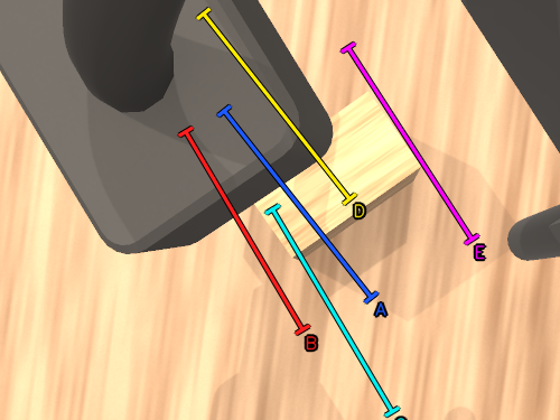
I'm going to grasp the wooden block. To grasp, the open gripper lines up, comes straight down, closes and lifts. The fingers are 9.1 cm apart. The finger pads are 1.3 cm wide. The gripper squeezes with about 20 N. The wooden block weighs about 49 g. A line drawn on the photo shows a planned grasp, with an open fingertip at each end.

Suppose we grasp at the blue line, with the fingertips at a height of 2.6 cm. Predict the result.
It's held firmly, and lifts cleanly.
